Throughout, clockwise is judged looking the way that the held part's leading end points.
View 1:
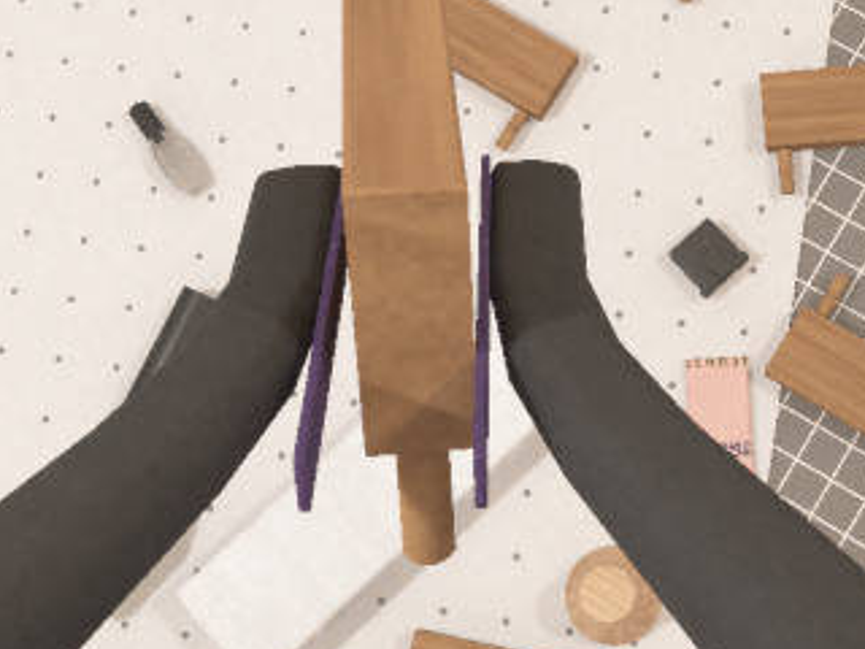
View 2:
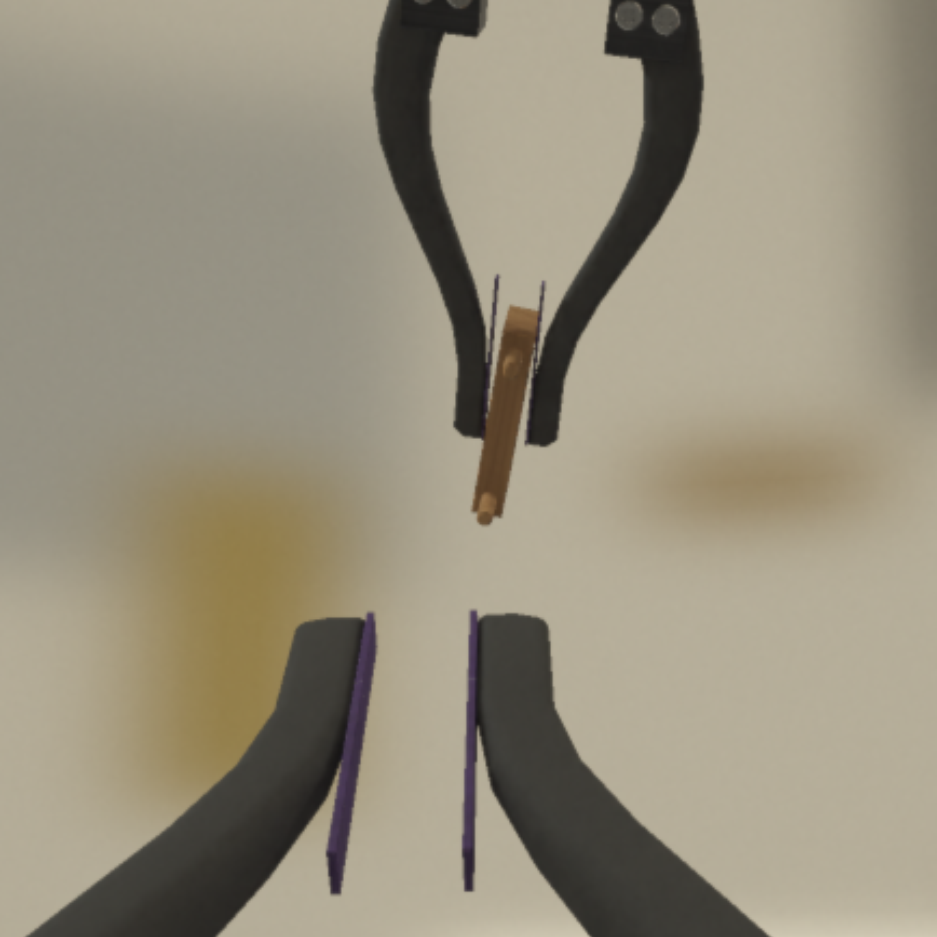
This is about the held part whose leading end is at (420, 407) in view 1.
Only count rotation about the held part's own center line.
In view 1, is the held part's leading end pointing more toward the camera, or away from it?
Away
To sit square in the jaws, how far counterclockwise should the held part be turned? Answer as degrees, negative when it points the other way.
-5
